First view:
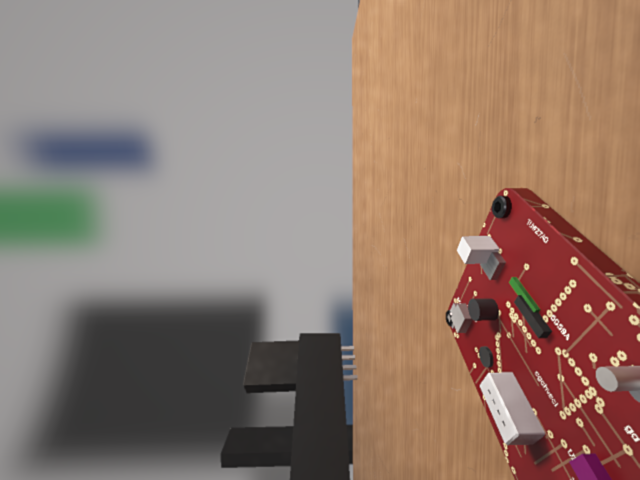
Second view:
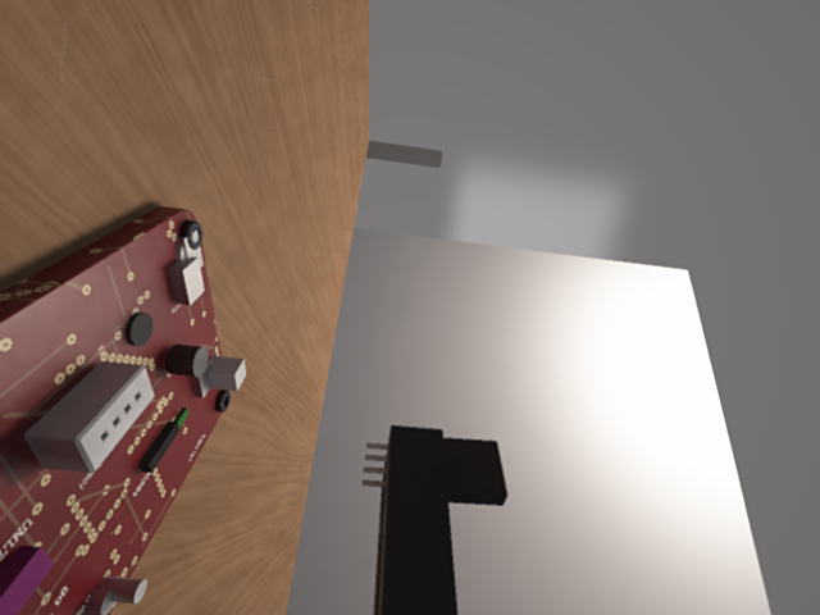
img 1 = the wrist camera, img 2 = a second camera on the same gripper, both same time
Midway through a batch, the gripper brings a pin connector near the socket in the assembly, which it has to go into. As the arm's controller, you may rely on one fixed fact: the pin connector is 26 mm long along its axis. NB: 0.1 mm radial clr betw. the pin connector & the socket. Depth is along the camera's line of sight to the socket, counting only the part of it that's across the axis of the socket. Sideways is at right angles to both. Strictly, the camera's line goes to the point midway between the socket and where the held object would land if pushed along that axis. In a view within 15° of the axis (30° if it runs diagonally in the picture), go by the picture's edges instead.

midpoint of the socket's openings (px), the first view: (496, 407)
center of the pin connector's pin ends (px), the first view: (355, 362)
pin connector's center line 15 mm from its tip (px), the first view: (293, 364)
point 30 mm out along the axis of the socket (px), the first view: (380, 410)
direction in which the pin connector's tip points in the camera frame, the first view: [1.00, -0.05, -0.01]
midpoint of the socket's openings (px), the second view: (122, 415)
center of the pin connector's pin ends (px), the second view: (364, 463)
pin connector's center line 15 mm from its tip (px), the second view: (443, 468)
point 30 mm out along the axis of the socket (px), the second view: (322, 434)
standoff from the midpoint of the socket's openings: 37 mm
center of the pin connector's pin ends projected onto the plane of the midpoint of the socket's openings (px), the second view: (162, 444)
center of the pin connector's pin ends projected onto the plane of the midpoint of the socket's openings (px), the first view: (506, 359)
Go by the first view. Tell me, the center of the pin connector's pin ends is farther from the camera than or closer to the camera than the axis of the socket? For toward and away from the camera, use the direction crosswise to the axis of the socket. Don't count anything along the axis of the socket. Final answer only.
closer
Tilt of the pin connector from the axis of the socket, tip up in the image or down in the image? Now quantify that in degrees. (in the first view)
0.8° up
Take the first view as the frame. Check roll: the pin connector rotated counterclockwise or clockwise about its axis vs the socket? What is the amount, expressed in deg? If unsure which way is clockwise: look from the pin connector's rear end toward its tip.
3.1° counterclockwise
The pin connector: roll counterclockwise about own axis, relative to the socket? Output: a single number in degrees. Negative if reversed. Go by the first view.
3.1
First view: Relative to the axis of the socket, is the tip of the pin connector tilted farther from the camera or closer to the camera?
closer
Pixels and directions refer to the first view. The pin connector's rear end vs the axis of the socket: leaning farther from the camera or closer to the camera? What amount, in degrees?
2.5° farther
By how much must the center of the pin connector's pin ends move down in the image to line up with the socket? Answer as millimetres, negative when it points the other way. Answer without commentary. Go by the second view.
-4
